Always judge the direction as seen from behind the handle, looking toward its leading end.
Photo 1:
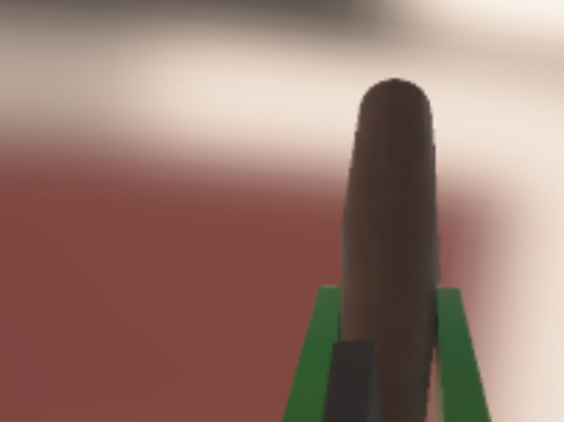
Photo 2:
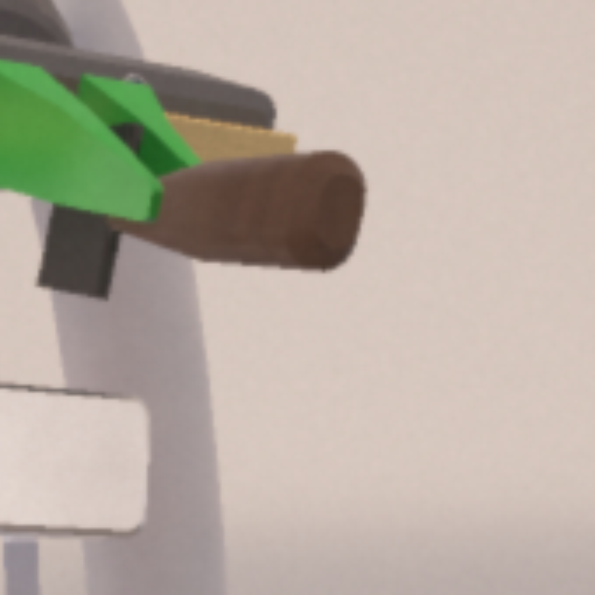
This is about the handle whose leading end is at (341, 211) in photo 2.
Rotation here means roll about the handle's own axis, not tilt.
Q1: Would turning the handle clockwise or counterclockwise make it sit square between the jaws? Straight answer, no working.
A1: clockwise
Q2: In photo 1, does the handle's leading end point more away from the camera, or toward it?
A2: away
